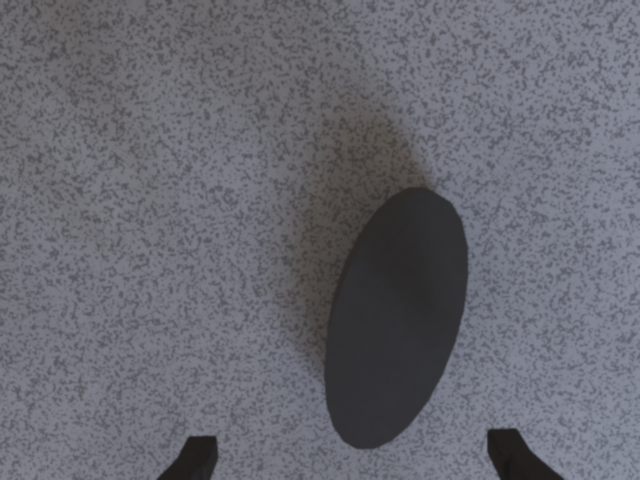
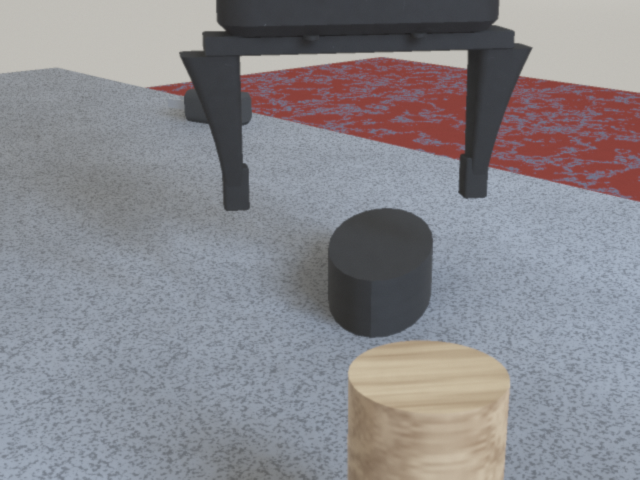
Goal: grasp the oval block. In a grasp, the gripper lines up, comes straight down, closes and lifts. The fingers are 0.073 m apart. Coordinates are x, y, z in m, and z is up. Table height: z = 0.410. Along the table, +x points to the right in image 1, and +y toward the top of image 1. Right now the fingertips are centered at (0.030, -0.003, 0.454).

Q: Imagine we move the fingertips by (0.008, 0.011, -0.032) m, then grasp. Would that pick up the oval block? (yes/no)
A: yes
